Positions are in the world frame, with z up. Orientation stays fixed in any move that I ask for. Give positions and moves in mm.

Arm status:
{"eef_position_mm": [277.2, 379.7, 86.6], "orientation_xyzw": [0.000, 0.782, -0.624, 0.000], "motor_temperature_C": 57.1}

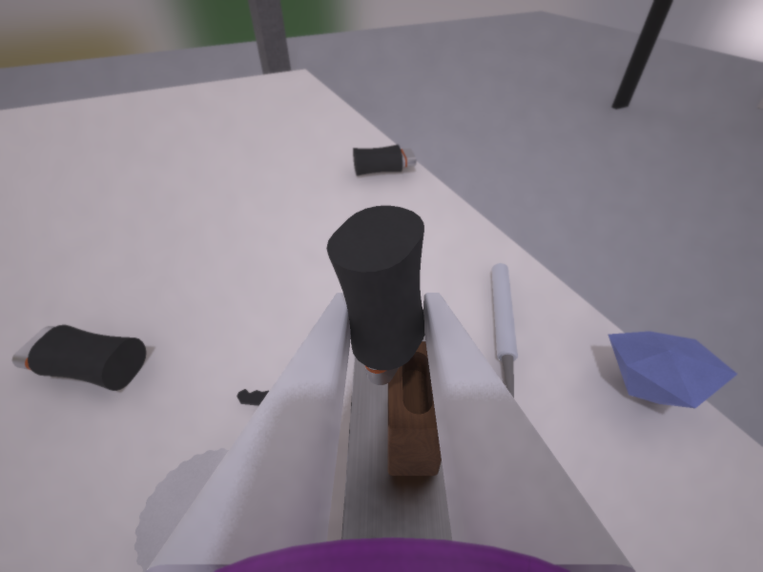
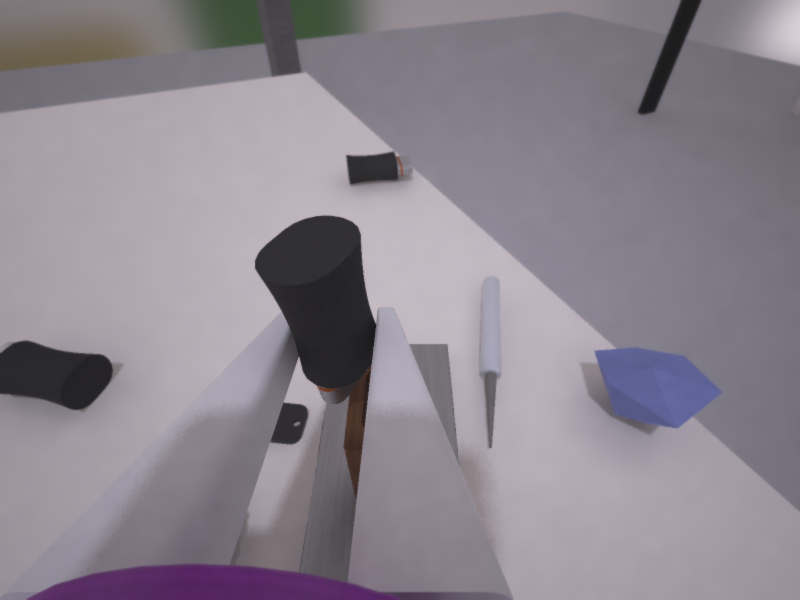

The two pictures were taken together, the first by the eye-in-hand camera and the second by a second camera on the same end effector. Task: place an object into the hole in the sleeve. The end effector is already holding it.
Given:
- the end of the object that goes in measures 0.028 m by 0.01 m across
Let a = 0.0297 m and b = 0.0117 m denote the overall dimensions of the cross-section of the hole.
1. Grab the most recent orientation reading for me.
[0.000, 0.782, -0.624, 0.000]
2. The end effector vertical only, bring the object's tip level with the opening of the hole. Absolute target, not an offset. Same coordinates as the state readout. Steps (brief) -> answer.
Now at [277.2, 379.7, 86.6]
Move by [0.0, 0.0, -12.7]
x: 277.2 + 0.0 = 277.2
y: 379.7 + 0.0 = 379.7
z: 86.6 - 12.7 = 73.9
=> [277.2, 379.7, 73.9]
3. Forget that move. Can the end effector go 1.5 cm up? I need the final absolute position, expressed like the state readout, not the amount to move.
[277.2, 379.7, 101.6]
